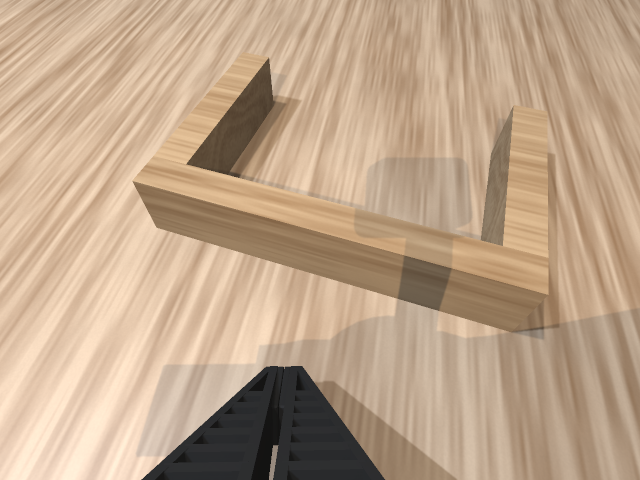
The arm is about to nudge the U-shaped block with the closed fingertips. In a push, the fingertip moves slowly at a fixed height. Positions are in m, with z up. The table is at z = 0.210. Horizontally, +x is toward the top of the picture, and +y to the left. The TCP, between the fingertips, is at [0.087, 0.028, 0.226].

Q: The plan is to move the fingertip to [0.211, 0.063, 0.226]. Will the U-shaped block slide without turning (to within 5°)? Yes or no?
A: No

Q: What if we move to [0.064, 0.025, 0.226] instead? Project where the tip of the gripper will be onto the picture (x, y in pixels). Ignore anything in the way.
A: [292, 460]
